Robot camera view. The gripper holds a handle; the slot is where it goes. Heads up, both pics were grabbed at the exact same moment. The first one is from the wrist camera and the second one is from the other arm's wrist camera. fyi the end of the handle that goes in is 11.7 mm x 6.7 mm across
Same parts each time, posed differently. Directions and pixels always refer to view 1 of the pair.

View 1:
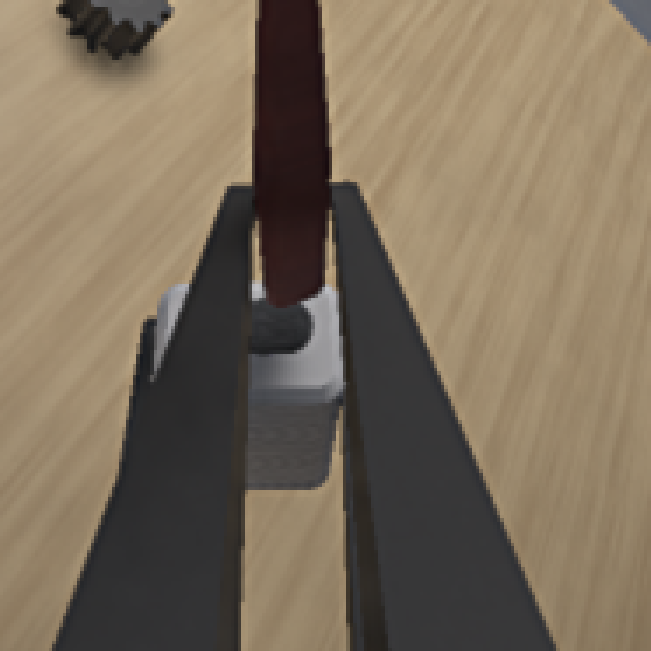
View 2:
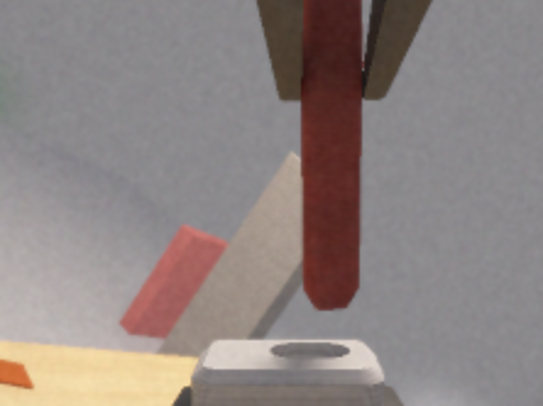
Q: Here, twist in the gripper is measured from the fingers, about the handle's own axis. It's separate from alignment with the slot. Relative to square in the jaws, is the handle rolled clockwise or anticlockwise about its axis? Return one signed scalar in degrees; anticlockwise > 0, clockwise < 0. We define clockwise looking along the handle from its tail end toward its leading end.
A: 19
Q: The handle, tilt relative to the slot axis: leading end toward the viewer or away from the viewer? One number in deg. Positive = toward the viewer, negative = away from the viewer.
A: -4
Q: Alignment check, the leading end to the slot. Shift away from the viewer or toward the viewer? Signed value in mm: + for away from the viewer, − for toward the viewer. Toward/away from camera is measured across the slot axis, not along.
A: -3

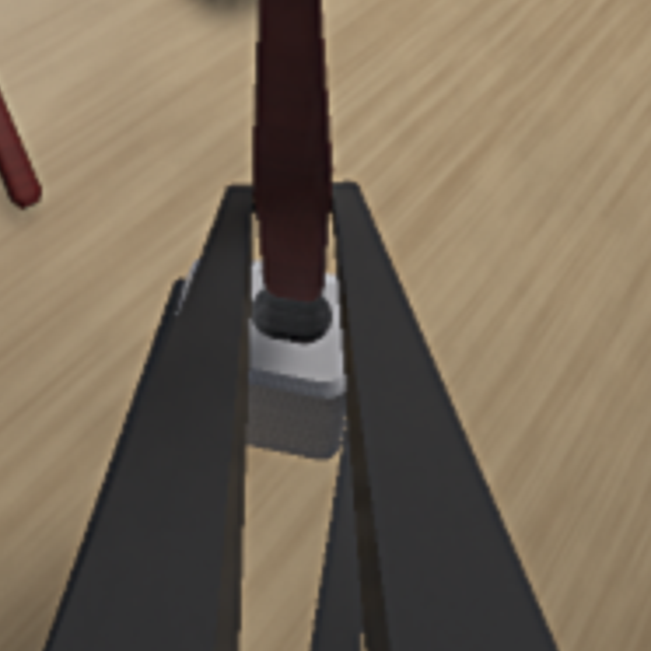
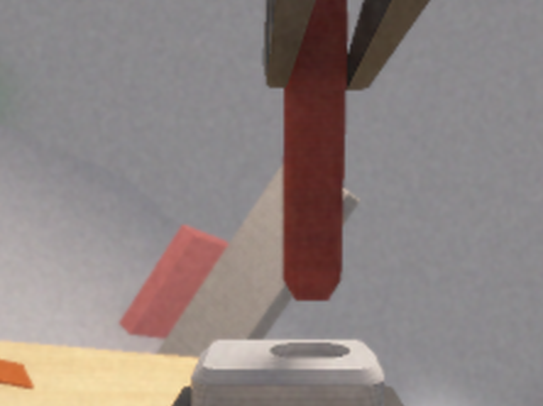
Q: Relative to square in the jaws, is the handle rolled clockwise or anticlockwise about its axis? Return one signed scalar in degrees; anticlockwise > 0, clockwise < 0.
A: -12
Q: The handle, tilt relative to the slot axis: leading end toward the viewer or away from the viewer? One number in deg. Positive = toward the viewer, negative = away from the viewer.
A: 0
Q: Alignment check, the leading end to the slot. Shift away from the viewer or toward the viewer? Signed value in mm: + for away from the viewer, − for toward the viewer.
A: -1
